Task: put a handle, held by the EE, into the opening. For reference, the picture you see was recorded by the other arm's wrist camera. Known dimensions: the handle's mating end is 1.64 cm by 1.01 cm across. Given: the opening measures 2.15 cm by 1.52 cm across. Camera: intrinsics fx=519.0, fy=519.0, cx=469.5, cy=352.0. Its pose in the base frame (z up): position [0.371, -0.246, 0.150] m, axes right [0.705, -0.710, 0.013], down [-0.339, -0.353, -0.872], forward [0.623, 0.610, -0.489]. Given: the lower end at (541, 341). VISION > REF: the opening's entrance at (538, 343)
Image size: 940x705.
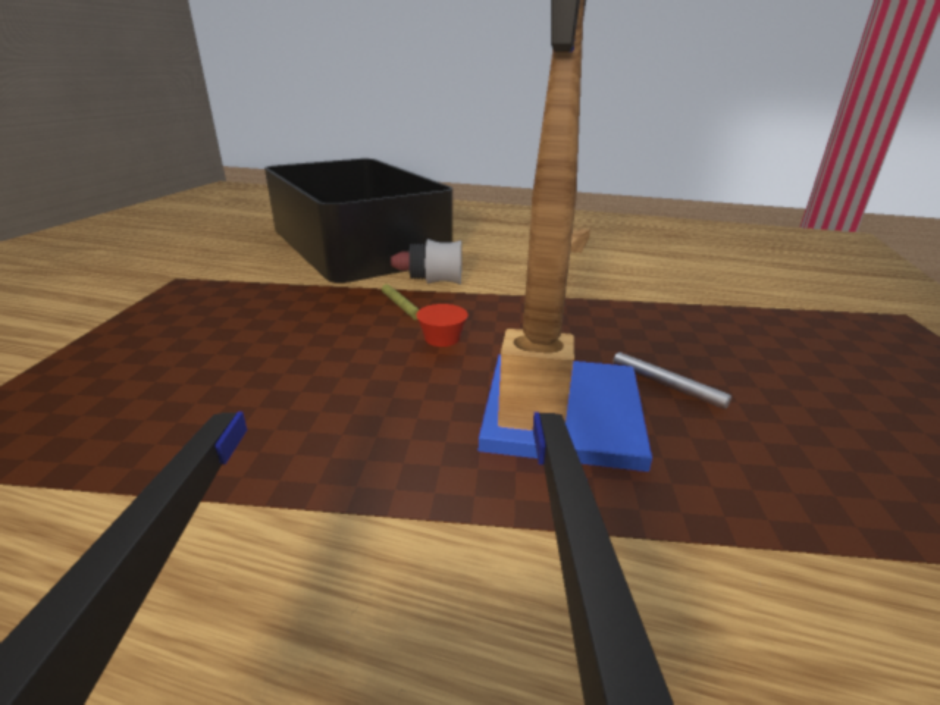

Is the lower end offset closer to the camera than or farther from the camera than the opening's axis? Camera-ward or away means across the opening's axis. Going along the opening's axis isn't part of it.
Farther
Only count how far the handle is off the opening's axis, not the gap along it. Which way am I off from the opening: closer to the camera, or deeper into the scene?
Deeper into the scene.
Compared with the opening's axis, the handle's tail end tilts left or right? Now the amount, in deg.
0 degrees
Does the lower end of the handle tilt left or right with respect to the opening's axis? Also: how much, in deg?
0 degrees
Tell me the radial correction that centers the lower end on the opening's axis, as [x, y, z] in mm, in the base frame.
[-2.4, -0.5, 0.0]
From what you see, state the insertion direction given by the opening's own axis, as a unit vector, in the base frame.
[0.00, 0.00, -1.00]
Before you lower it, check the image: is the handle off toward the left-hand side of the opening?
No
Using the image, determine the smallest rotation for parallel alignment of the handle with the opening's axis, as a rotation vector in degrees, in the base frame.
[0, 0, 0]
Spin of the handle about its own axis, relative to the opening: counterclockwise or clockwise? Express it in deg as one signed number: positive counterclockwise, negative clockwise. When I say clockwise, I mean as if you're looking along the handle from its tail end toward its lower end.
-7
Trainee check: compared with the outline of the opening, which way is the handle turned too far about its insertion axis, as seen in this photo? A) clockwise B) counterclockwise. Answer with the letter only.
A
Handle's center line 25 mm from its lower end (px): (545, 286)
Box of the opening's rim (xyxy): [513, 334, 563, 353]
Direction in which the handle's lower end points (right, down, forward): [-0.01, 0.87, 0.49]
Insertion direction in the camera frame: [-0.01, 0.87, 0.49]
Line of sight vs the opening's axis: 62 degrees
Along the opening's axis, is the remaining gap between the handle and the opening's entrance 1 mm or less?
Yes
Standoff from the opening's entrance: 0.2 mm
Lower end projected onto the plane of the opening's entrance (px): (541, 341)
